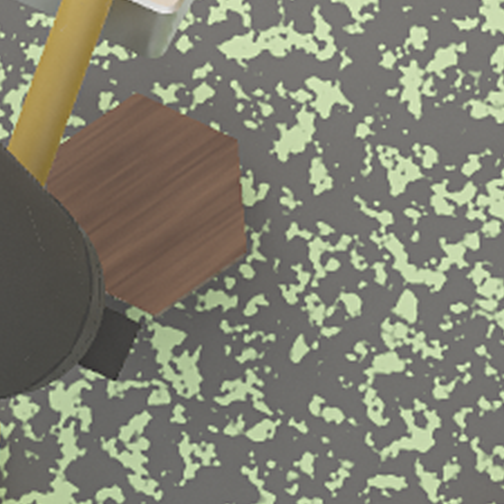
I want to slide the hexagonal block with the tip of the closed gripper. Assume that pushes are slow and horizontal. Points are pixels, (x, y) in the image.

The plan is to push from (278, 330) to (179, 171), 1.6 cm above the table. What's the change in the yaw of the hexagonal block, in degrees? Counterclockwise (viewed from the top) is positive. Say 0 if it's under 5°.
42
